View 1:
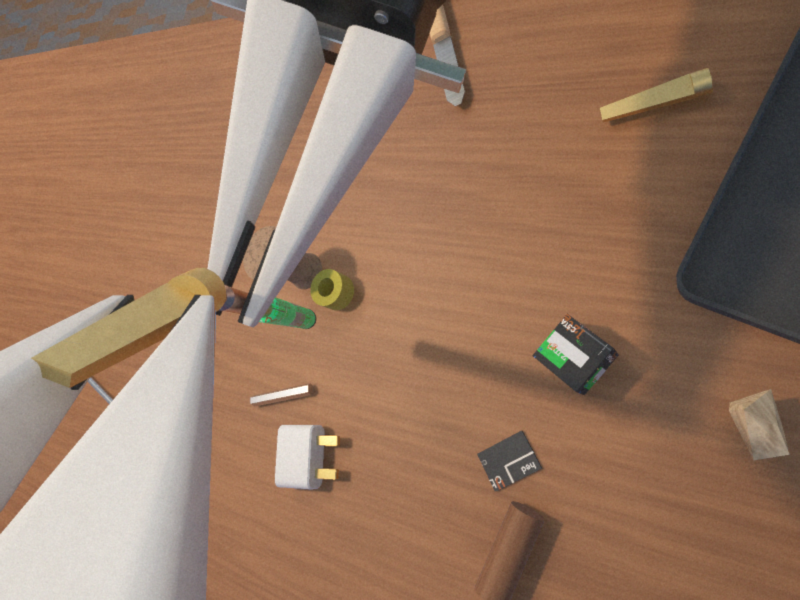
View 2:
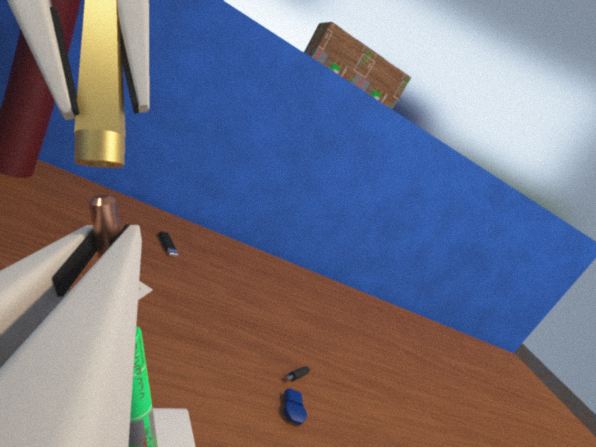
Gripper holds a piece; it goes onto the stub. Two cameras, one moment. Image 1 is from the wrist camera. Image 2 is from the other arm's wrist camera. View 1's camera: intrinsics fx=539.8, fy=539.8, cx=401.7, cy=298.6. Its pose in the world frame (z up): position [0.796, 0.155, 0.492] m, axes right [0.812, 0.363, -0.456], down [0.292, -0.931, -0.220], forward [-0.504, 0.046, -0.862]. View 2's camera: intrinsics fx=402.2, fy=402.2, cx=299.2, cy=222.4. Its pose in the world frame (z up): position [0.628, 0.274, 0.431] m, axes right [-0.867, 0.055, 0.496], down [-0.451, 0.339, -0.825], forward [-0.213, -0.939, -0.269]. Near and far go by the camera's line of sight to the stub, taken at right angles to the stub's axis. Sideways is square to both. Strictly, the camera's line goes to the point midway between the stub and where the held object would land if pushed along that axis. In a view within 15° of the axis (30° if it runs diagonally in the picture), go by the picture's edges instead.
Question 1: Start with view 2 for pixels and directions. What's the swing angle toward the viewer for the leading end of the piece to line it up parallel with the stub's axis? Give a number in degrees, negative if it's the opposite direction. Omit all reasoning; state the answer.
-21
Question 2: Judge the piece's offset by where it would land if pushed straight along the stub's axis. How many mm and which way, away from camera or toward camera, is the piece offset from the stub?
1 mm toward the camera.
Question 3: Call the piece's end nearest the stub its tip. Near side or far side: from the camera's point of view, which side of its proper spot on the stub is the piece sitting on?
Near side
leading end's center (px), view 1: (204, 290)
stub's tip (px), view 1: (220, 297)
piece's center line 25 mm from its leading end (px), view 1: (155, 316)
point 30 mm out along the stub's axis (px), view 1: (181, 287)
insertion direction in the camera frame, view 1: [0.00, 0.08, 1.00]
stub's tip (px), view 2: (101, 196)
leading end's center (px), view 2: (99, 164)
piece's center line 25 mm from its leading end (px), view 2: (101, 87)
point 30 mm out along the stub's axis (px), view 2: (86, 102)
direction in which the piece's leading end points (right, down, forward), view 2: [-0.01, 1.00, -0.02]
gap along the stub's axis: 11 mm
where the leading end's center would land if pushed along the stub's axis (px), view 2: (105, 196)
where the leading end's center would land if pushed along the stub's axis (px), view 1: (216, 294)
